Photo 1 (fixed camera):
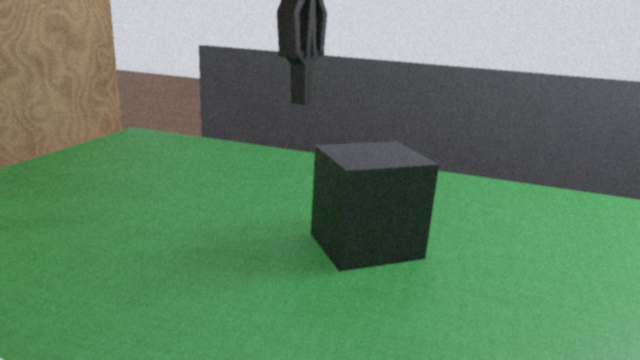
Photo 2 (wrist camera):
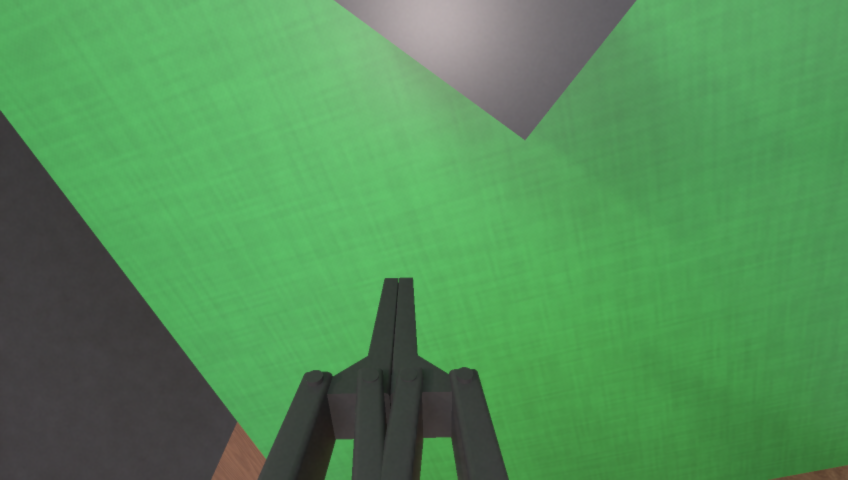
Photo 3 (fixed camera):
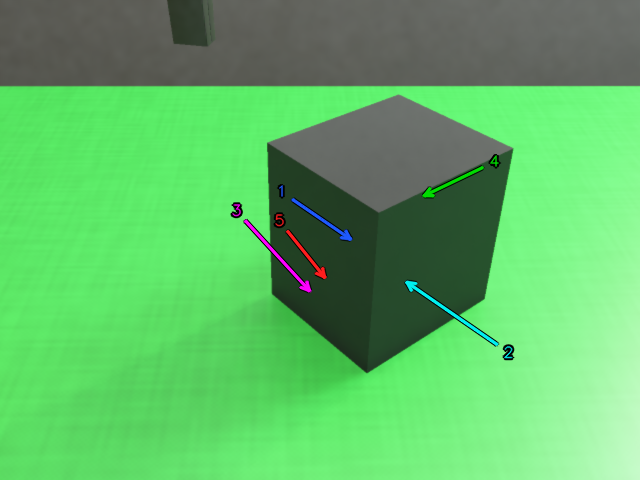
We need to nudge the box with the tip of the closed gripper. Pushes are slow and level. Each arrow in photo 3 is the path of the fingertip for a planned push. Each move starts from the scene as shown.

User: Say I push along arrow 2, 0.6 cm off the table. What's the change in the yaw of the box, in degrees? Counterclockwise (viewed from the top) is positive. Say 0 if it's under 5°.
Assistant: 37

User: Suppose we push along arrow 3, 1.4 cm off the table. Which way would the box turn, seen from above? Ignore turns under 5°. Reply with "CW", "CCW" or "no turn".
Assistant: CCW

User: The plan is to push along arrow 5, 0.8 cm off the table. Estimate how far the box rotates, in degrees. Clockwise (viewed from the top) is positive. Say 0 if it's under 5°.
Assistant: -29
